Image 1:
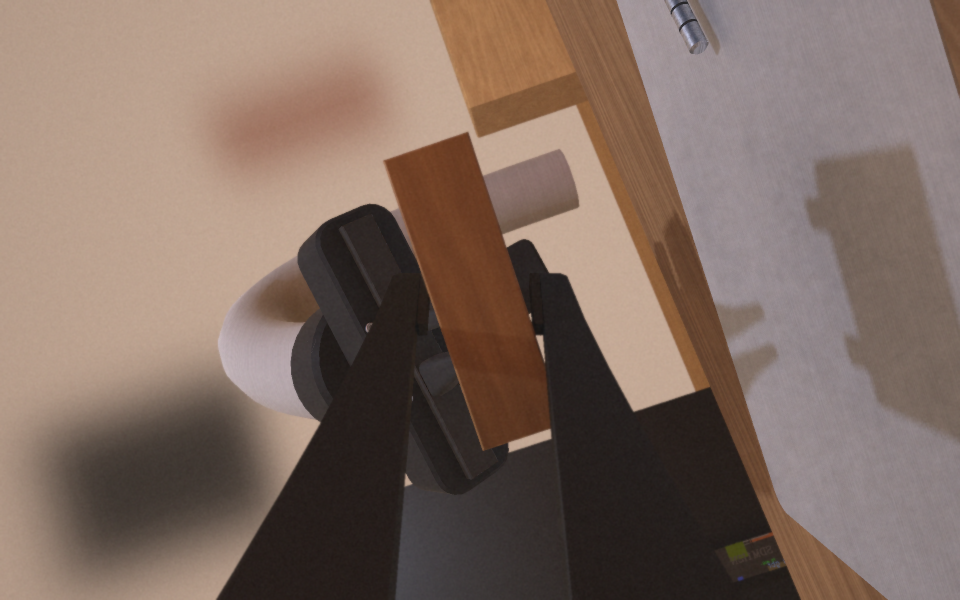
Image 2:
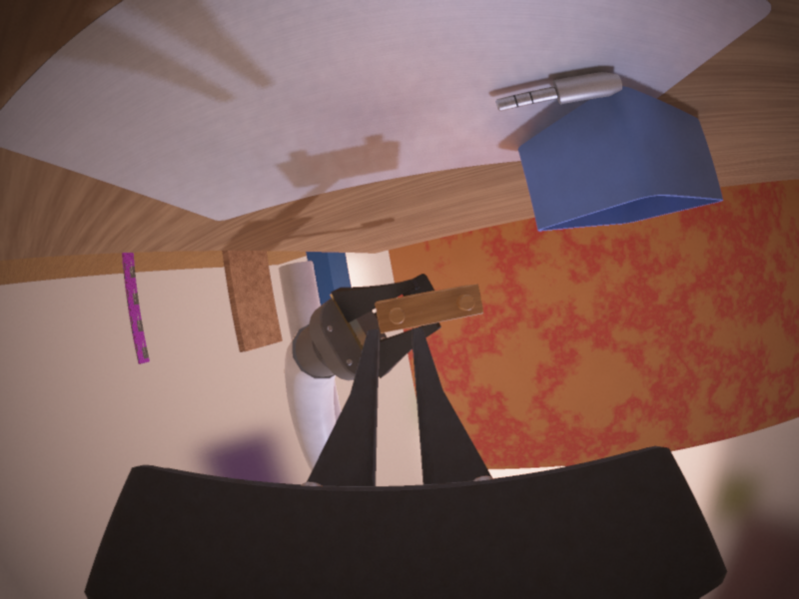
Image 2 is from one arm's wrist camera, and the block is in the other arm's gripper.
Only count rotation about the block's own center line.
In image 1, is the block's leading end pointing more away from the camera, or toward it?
away
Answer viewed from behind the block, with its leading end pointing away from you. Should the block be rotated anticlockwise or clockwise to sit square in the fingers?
clockwise
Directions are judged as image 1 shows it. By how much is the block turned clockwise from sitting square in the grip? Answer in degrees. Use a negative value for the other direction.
-19
